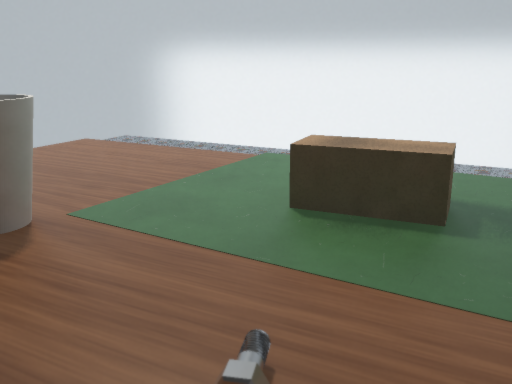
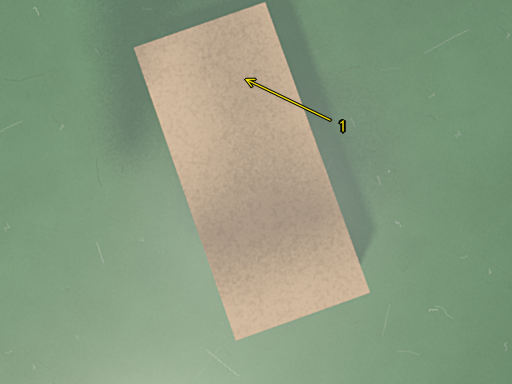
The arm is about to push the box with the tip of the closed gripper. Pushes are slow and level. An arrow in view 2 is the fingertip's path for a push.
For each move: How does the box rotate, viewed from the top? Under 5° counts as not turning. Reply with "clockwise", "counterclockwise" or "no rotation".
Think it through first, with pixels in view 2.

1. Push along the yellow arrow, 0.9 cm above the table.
Center of mass: (250, 174)
Path: (330, 120) to (246, 79)
Looking along the push, its line passes 3.6 cm right of the center of mass.
Pushing on the right turns it counterclockwise.
Answer: counterclockwise
